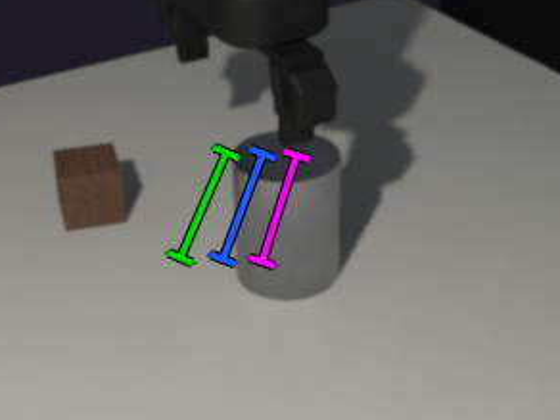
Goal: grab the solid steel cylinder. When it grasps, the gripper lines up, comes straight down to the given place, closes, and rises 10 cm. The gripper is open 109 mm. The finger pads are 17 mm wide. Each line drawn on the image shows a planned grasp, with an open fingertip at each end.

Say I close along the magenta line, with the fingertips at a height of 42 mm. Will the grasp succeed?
Yes
